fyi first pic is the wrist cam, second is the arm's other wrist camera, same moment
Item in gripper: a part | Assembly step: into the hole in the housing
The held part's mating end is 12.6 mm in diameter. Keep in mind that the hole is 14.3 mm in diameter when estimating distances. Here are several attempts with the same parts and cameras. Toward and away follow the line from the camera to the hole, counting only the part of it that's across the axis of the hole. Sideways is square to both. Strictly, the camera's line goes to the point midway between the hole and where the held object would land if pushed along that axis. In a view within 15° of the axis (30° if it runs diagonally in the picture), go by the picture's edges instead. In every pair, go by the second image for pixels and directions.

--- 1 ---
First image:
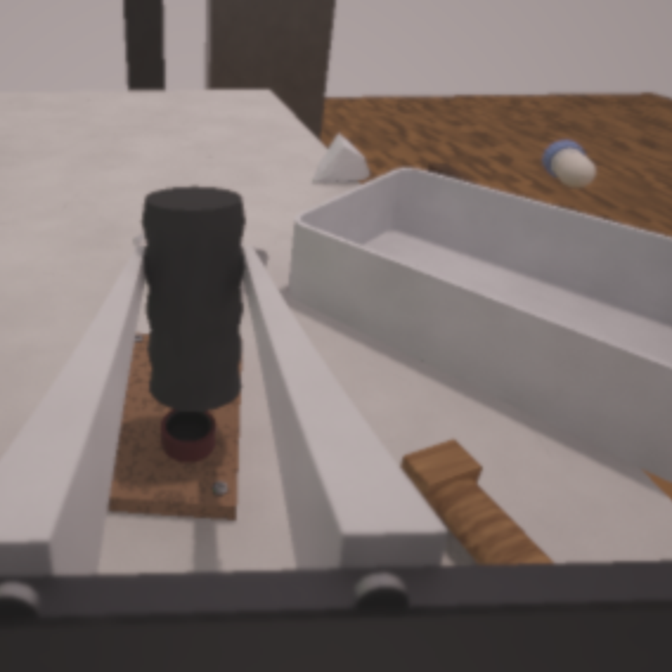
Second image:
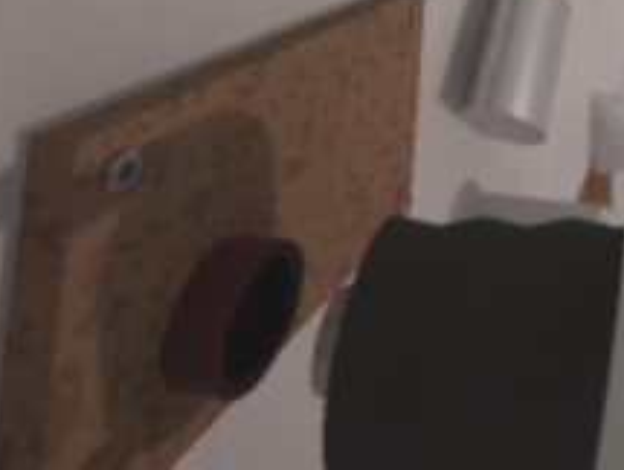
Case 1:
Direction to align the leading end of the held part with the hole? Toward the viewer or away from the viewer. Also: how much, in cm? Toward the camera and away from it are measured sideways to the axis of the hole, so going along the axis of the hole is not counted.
Toward, 0.2 cm

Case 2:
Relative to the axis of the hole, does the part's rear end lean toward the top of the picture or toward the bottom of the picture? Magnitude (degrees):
Up, 6°

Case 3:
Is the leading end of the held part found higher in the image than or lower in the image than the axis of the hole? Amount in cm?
Lower, 0.1 cm

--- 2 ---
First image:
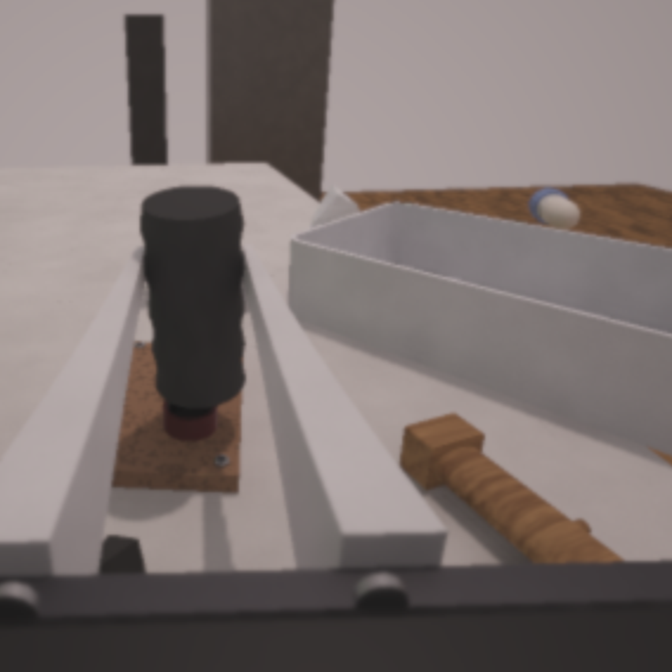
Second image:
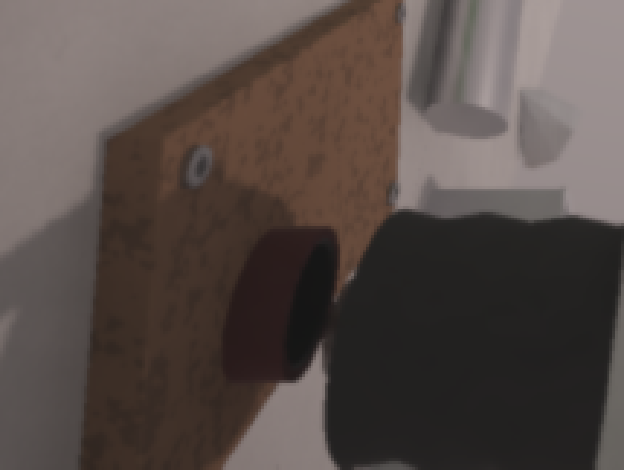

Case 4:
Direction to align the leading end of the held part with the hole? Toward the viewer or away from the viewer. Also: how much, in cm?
Toward, 0.2 cm

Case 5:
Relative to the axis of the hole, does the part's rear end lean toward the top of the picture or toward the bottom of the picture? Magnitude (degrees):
Down, 3°

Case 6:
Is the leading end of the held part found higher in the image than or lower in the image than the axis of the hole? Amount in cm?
Lower, 0.3 cm

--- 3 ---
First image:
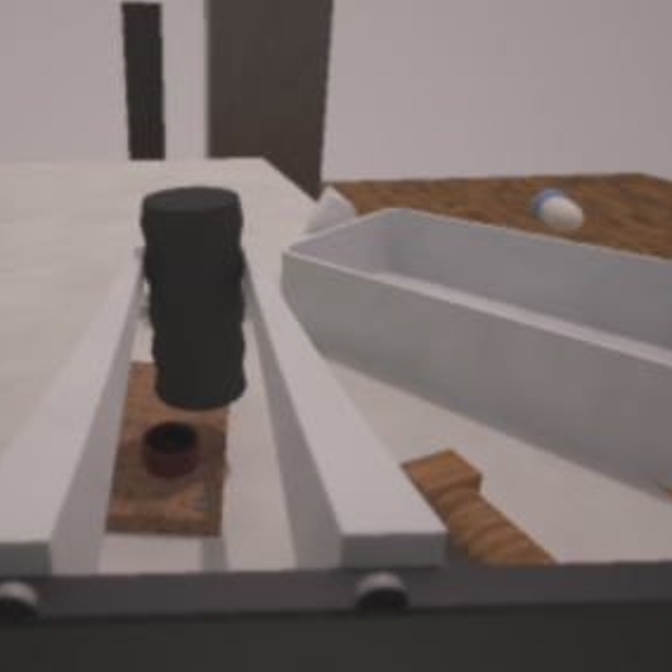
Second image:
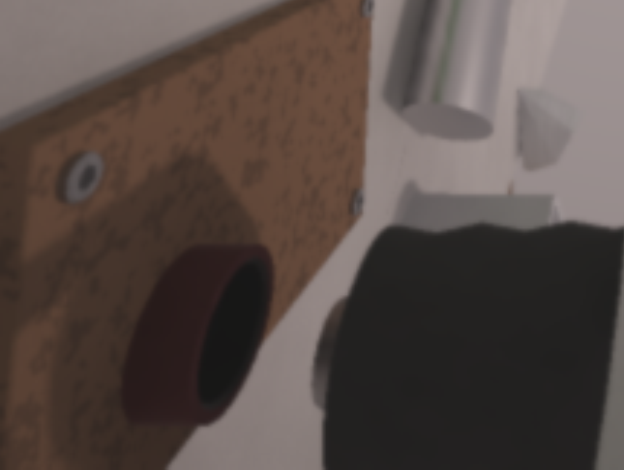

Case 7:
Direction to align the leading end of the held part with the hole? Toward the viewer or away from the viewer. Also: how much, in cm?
Toward, 1.3 cm

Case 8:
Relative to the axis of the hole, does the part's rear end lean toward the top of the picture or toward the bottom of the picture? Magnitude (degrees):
Up, 1°

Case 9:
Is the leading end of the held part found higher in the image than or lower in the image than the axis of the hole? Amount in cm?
Lower, 0.2 cm

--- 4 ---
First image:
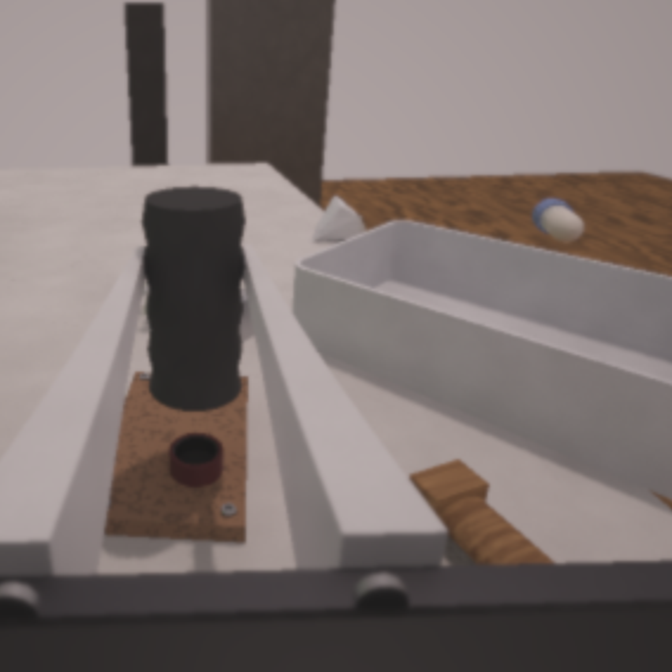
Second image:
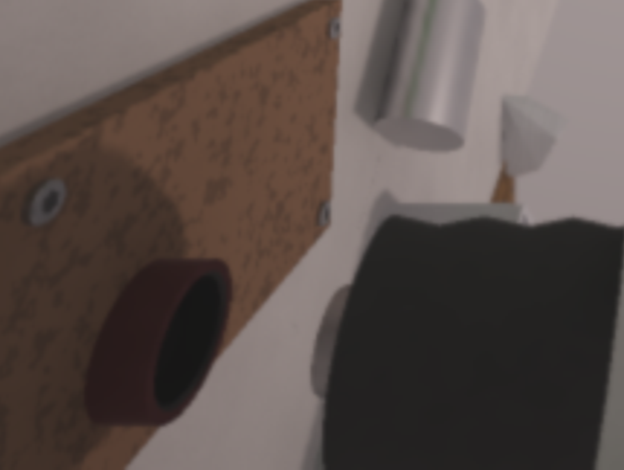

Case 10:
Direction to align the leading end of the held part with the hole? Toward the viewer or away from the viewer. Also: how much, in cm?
0.0 cm

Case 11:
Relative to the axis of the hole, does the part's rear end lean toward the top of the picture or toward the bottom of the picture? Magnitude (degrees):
0°

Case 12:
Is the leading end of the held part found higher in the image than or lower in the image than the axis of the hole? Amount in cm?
0.0 cm
